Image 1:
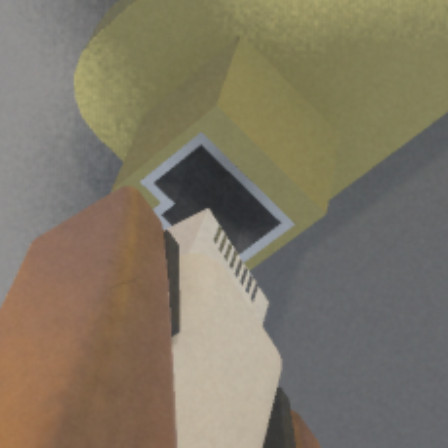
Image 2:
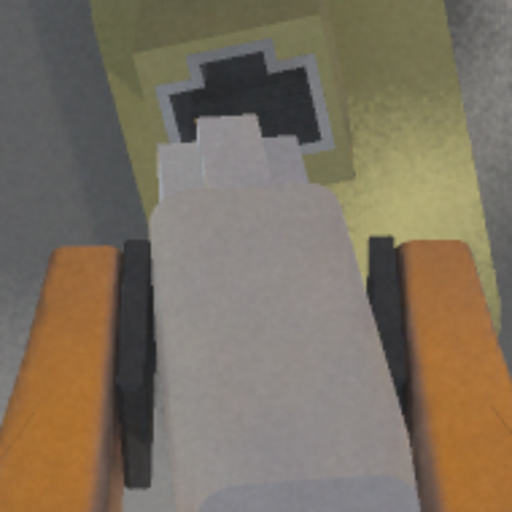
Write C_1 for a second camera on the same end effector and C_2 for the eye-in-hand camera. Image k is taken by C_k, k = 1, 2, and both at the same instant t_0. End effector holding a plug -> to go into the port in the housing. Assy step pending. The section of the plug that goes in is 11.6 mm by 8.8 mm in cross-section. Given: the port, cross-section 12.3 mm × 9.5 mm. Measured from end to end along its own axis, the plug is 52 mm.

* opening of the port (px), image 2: (245, 117)
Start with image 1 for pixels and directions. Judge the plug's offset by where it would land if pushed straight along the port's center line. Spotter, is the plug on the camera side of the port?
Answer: No
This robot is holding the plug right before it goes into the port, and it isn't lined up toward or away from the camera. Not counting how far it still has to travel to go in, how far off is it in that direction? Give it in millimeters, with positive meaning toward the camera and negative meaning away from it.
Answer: -1 mm
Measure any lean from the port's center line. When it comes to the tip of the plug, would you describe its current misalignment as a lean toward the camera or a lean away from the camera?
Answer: Away
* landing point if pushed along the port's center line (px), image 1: (227, 212)
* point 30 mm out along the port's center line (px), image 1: (165, 372)
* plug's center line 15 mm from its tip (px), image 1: (184, 339)
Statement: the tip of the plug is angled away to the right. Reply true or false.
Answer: true
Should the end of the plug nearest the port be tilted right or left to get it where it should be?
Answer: left
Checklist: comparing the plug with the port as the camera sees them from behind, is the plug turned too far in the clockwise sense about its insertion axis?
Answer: Yes
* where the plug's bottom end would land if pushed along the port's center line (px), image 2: (228, 121)
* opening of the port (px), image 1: (217, 202)
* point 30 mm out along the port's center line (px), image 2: (244, 276)
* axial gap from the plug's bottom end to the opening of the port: 11 mm
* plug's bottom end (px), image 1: (211, 268)
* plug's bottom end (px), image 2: (227, 173)
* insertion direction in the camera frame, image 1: [0.17, -0.47, 0.86]
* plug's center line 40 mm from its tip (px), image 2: (284, 454)
